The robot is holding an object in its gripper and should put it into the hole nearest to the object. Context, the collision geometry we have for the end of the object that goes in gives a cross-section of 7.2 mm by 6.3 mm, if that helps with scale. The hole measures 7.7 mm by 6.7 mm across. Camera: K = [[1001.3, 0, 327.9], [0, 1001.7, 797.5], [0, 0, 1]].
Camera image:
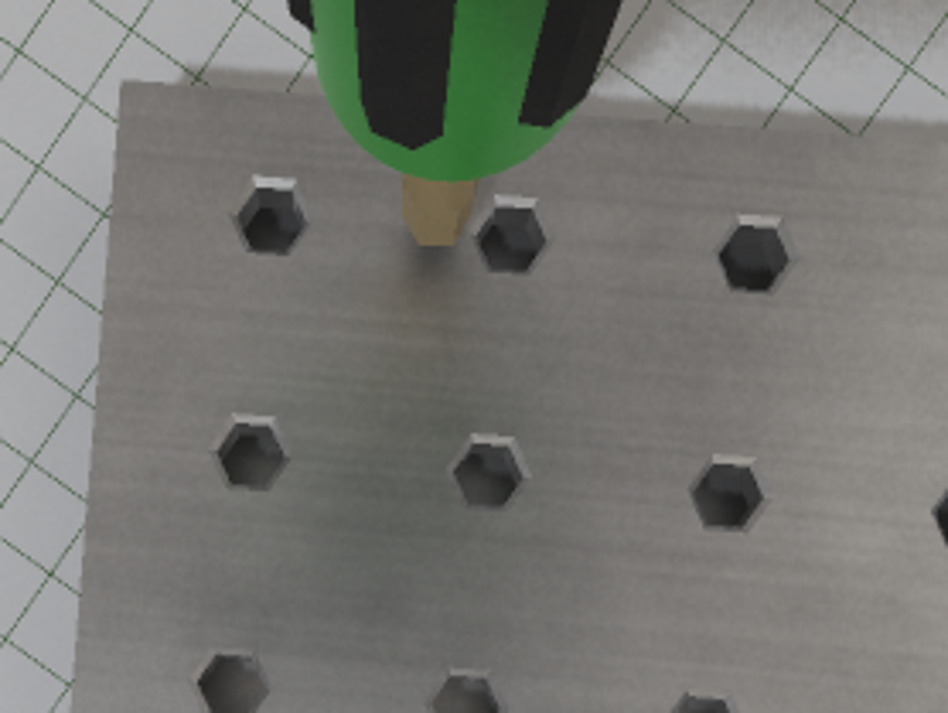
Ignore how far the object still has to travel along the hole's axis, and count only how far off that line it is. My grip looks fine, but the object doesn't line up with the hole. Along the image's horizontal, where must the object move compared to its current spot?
To the right of it.
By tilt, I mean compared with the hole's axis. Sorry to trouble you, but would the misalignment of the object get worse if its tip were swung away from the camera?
Yes
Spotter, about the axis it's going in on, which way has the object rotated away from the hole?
Counterclockwise
